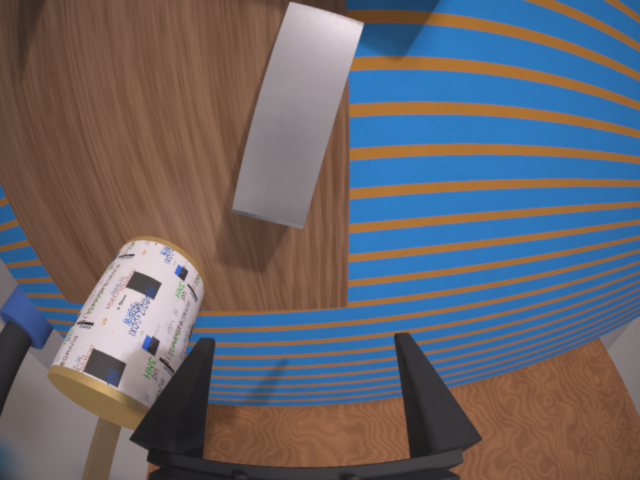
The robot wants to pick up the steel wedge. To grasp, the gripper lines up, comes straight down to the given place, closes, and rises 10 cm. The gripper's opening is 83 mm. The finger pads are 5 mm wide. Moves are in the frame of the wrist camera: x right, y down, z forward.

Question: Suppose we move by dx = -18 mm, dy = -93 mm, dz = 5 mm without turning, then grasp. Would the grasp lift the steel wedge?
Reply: Yes.

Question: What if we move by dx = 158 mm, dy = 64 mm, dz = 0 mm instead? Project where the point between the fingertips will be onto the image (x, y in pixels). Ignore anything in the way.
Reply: (550, 406)

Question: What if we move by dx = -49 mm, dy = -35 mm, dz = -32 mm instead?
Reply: (160, 268)

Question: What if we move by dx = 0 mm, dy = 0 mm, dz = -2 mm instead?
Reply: (302, 342)

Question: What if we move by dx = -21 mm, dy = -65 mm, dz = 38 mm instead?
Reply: (268, 205)
